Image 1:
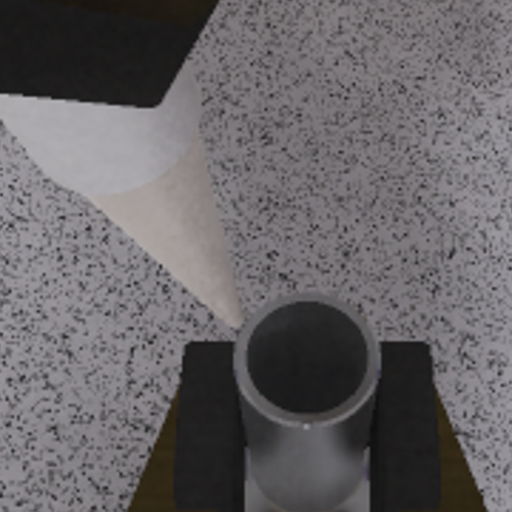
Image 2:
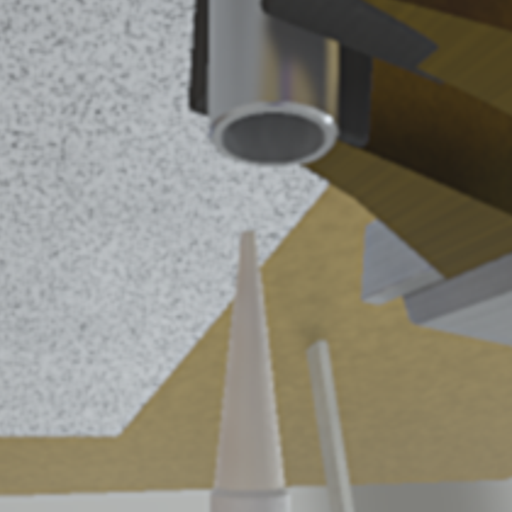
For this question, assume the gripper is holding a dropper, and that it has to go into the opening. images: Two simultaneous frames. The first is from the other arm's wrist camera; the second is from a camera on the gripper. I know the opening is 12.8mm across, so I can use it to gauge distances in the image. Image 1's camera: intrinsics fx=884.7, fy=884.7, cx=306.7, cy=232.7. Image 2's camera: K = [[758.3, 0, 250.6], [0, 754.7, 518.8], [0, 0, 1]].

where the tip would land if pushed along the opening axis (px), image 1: (241, 356)
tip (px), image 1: (235, 318)
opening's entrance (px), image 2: (272, 139)
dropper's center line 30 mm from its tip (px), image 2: (249, 463)
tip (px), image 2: (248, 232)
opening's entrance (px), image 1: (307, 355)
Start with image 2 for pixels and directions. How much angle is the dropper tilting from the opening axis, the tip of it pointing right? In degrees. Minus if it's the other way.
-1
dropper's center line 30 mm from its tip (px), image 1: (136, 152)
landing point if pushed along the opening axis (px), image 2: (248, 163)
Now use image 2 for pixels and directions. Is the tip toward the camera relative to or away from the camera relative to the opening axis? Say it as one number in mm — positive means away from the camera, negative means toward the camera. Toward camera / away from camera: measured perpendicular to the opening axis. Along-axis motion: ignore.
6.2
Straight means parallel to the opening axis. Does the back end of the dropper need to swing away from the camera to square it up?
No
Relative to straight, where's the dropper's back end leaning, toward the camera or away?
It's leaning away from the camera.
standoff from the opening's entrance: 8.8 mm
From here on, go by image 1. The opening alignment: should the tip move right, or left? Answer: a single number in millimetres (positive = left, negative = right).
-6.9
